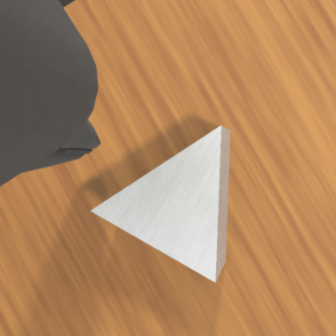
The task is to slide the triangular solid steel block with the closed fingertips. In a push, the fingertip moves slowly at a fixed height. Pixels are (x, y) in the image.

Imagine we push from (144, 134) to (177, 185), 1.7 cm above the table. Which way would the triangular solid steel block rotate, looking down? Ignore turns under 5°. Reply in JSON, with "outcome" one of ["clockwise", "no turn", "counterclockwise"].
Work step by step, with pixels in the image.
In the image, it goes mostly down.
The center of mass is at (184, 201).
The push's line passes through the center of mass.
Pushing down, through the center of mass, slides it with almost no turn.
Answer: {"outcome": "no turn"}
